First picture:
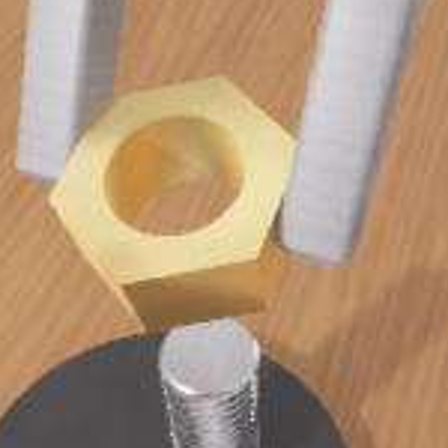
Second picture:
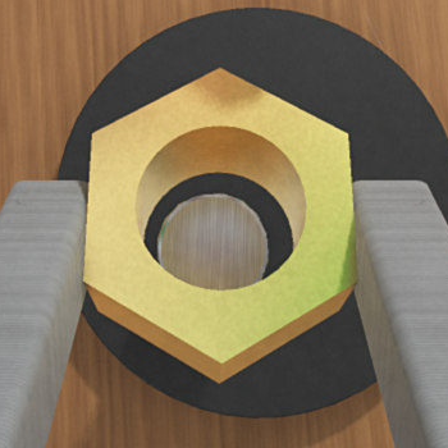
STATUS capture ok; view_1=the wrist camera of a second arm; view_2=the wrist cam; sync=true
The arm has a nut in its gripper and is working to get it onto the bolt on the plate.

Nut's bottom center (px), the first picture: [194, 233]
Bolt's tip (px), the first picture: [208, 351]
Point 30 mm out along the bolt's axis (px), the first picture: [201, 269]
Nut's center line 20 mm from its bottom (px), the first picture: [174, 174]
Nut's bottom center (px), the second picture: [218, 243]
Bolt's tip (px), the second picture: [213, 249]
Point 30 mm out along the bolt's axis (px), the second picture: [212, 244]
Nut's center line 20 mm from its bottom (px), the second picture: [220, 205]
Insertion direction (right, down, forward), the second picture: [-0.01, 0.21, 0.98]
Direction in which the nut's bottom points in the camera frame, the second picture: [-0.02, 0.44, 0.90]
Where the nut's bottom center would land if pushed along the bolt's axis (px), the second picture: [217, 249]
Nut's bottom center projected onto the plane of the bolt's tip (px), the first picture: [205, 350]
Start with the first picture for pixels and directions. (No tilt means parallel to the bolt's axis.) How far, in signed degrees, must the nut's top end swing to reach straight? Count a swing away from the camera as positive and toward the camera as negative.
+12°
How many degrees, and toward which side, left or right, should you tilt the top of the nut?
7 degrees, right
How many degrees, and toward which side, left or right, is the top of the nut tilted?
7 degrees, left
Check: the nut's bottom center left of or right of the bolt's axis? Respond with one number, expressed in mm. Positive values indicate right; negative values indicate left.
-0.8
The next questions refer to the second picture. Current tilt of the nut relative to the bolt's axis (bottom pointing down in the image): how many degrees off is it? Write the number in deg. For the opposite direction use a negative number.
14
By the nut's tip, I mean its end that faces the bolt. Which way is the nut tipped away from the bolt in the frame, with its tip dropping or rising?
dropping
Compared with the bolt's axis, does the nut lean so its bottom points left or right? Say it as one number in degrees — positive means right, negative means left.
-1
